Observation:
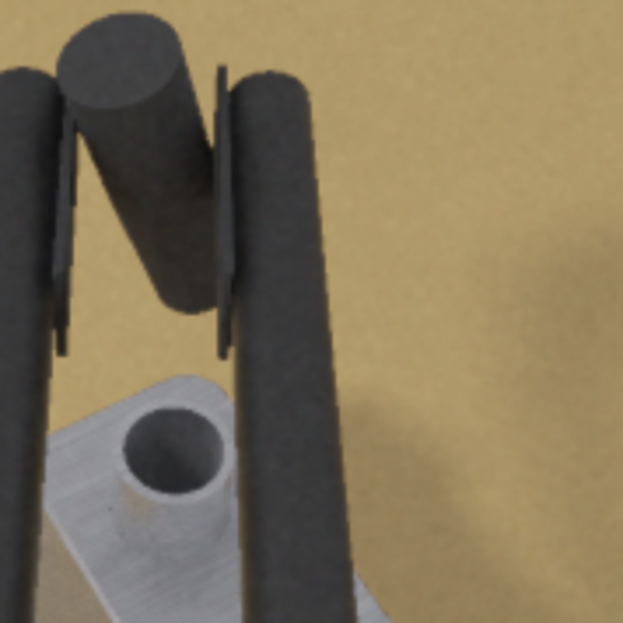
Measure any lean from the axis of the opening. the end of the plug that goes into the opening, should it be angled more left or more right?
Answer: left
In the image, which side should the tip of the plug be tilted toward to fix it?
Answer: Left
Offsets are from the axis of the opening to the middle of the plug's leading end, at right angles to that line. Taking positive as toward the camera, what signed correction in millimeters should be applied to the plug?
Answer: +1.9 mm
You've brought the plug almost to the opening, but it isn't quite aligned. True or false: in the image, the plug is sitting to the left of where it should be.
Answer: False
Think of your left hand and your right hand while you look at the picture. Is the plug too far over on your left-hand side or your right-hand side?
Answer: It's too far over on the right-hand side.
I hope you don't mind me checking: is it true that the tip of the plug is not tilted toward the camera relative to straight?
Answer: Yes
